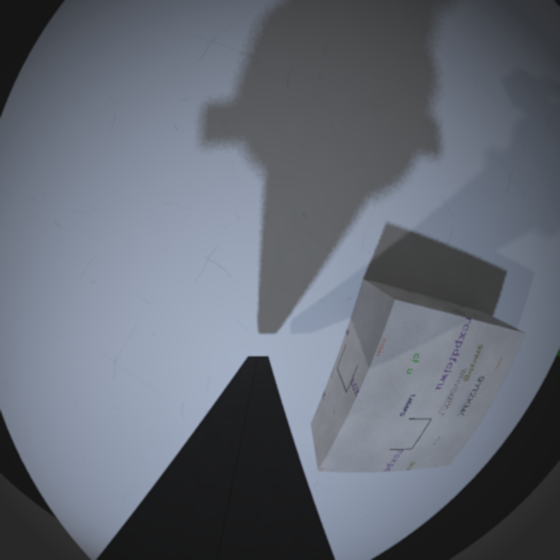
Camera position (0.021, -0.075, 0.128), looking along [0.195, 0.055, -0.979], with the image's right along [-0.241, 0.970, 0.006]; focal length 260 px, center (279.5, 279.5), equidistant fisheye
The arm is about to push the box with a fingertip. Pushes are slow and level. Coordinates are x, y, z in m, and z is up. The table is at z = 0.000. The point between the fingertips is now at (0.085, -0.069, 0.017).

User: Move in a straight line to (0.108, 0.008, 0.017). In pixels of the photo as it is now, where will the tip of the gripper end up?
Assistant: (380, 416)

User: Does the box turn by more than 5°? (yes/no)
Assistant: yes
